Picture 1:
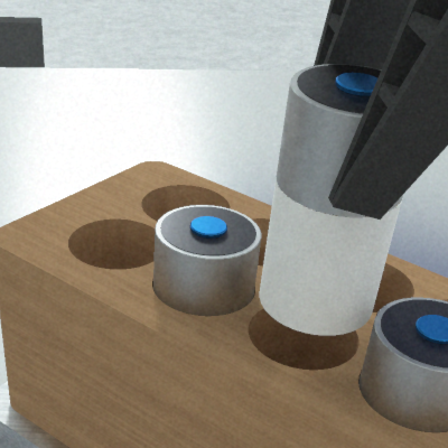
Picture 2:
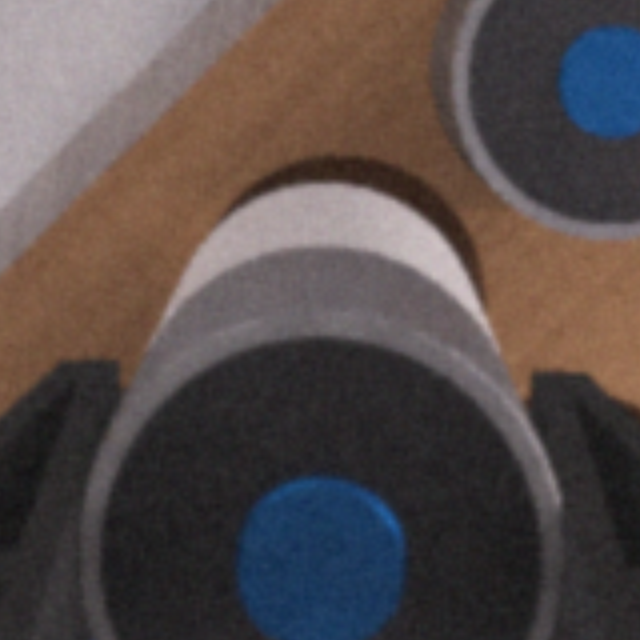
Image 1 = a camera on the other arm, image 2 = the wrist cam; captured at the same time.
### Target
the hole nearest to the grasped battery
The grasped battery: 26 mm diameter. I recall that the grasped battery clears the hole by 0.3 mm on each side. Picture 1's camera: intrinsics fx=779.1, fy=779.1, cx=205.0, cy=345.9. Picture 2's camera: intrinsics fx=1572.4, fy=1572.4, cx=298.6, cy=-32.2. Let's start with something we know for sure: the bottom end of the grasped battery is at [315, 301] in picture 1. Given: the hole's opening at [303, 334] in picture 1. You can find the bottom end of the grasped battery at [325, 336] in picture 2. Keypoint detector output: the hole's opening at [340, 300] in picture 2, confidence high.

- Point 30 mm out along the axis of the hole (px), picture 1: [323, 223]
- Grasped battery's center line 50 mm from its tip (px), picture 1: [358, 87]
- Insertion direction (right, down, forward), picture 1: [-0.07, 0.78, 0.62]
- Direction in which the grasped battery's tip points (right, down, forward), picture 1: [-0.07, 0.77, 0.64]
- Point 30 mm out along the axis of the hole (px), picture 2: [353, 386]
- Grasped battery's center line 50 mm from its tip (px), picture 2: [320, 558]
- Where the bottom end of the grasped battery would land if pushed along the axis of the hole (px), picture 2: [322, 309]
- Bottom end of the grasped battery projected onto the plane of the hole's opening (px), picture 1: [308, 338]
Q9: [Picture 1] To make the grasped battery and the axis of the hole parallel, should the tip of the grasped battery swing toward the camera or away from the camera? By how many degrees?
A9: Toward, 1°
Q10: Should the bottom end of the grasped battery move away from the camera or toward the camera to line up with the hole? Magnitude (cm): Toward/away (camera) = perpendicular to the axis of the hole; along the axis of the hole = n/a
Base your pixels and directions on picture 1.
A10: Away, 0.1 cm
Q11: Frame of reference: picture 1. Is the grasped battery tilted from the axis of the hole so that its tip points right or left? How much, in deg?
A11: Left, 1°
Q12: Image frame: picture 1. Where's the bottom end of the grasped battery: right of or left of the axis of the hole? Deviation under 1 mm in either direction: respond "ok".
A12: Right
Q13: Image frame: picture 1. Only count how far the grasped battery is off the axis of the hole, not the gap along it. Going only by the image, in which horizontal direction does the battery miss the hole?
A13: Rightward
